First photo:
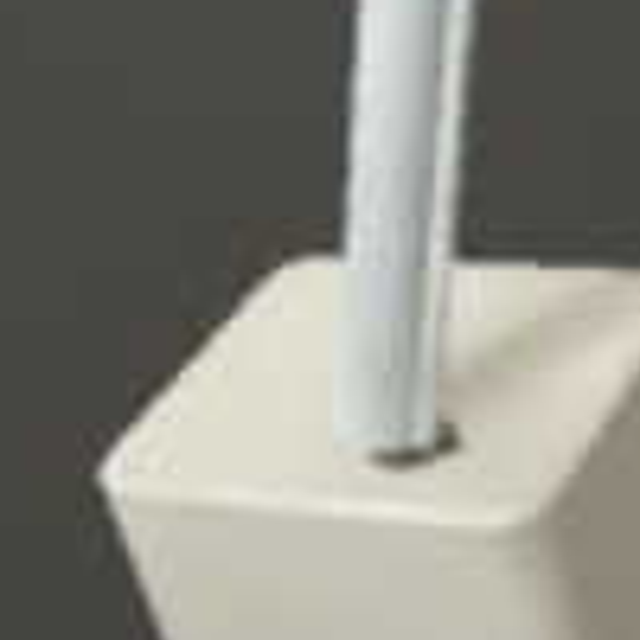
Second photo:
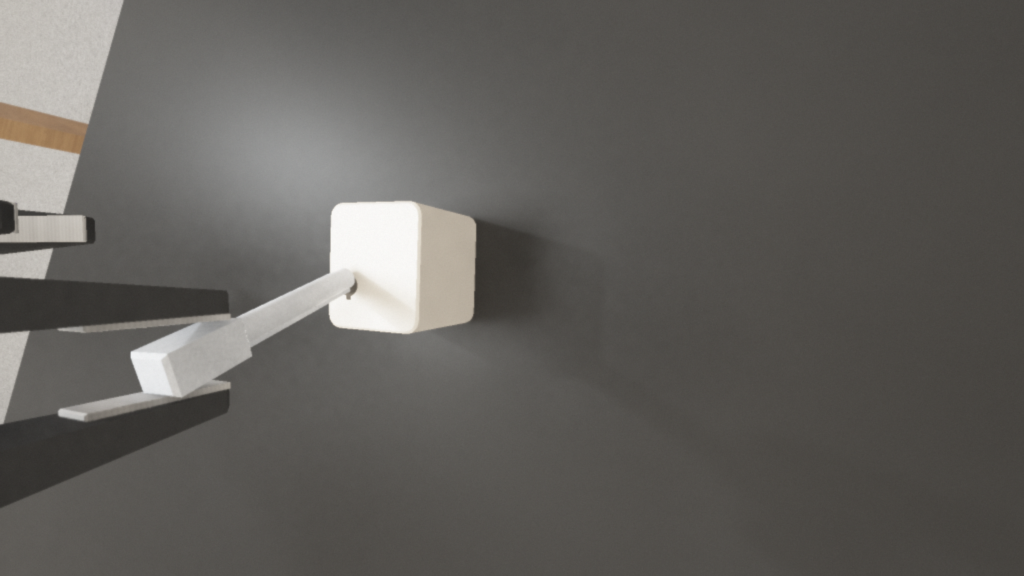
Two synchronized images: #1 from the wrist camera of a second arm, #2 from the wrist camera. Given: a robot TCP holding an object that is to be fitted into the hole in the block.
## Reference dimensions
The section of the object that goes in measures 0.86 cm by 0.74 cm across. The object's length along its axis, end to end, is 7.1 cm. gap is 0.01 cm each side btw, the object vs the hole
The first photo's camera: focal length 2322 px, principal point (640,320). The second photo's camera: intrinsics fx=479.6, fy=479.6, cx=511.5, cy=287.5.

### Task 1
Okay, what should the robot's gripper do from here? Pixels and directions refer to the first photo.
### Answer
Tilt the object's tail end 17° to the left and 6° away from the viewer, pivoting on its tip. Shift the object 2 mm to the right and 2 mm toward the viewer. Then slide it straight in.
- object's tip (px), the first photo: (379,425)
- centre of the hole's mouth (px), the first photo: (413,442)
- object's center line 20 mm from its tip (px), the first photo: (394,222)
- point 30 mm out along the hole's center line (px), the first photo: (317,131)
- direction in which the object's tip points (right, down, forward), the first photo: [-0.12, 0.83, 0.54]
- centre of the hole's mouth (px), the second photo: (348,285)
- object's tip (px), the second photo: (345,277)
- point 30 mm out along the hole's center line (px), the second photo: (278,287)
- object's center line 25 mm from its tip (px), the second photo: (296,302)
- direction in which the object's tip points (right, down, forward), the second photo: [0.27, -0.32, 0.91]
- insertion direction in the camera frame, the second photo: [0.37, -0.02, 0.93]
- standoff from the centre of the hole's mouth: 2 mm
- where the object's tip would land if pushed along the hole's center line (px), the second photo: (348,277)
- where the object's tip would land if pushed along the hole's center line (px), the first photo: (385,441)
